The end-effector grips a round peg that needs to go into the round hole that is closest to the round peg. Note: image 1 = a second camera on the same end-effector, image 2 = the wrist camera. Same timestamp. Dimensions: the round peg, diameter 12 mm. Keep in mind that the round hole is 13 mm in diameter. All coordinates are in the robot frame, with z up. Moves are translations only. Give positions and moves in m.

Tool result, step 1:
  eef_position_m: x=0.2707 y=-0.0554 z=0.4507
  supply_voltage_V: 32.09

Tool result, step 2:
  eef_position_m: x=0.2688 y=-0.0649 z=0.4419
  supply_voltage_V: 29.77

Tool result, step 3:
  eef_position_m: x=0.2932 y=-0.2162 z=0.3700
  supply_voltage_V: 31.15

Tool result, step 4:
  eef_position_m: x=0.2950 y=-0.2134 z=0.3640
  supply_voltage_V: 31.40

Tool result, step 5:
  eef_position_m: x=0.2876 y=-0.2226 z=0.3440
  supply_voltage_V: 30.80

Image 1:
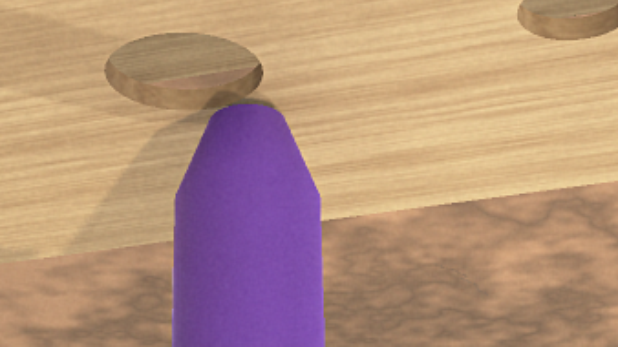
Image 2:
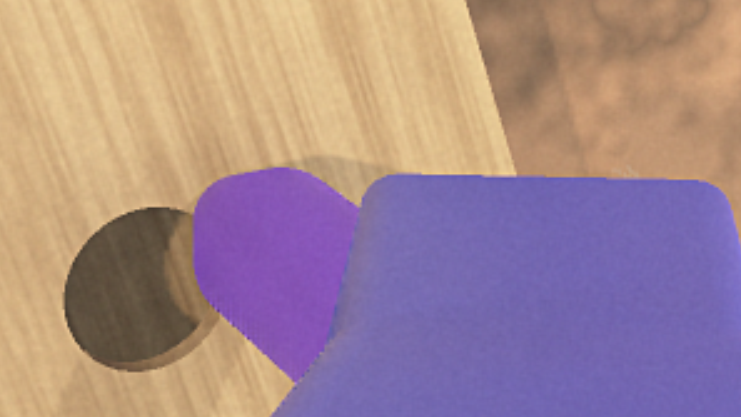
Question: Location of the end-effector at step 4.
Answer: x=0.2950 y=-0.2134 z=0.3640
